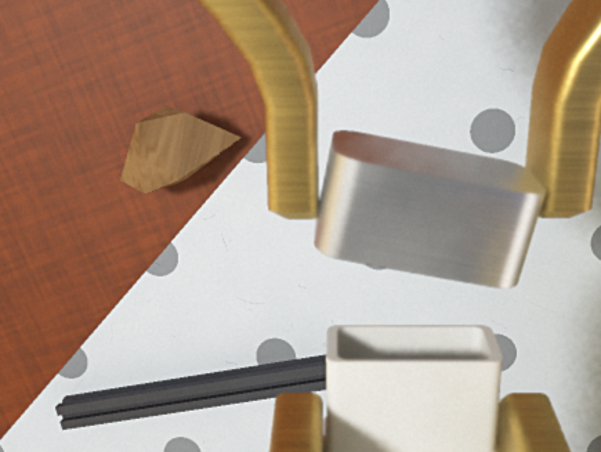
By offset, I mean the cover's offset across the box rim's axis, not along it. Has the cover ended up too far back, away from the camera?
Yes

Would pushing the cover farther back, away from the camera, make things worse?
Yes

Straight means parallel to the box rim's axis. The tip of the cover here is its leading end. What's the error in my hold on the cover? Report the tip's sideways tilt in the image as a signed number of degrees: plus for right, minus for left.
-11°

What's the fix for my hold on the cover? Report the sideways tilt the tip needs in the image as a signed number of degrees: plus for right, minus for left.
11°

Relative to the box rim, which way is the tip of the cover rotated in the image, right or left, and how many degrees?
Left, 11 degrees
